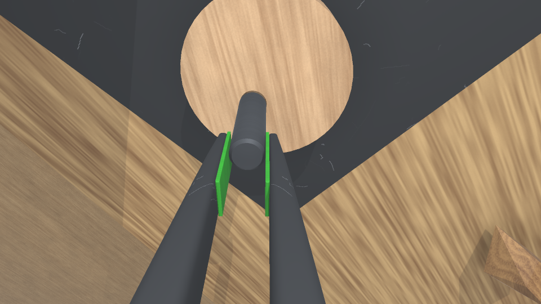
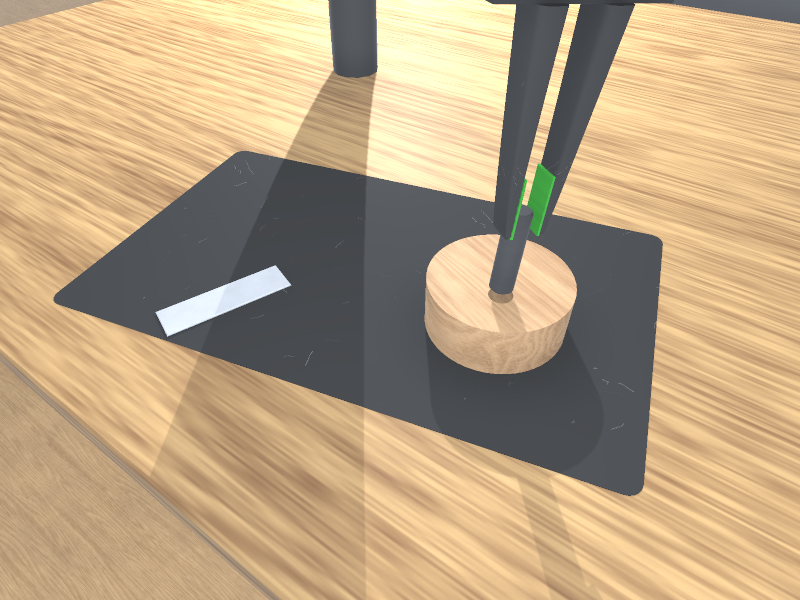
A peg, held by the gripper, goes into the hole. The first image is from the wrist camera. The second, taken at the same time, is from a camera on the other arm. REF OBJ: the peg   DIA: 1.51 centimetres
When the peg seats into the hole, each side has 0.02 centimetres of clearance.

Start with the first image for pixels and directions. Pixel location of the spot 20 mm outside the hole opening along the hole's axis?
(248, 118)

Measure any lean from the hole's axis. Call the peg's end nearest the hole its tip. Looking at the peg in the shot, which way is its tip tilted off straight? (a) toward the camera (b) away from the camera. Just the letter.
b

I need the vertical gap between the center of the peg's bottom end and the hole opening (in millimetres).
4 mm

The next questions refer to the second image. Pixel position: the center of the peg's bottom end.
(500, 287)

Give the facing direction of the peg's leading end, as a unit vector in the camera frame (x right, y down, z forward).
[-0.07, 0.76, 0.65]

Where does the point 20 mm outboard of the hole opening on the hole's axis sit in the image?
(504, 269)

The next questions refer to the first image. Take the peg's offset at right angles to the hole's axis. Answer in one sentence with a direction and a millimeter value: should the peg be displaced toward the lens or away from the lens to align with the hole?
It should be displaced 1 mm away from the lens.

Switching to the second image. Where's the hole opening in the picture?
(500, 294)

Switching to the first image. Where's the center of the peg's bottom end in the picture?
(252, 104)

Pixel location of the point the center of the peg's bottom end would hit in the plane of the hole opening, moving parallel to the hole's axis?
(253, 101)

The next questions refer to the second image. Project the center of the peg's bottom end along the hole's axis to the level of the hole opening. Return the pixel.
(500, 293)

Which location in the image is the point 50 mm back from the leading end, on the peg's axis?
(518, 217)

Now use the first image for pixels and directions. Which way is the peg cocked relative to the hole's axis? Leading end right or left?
Left

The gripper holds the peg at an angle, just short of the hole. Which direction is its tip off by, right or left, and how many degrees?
Left, 4 degrees

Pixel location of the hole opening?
(253, 103)
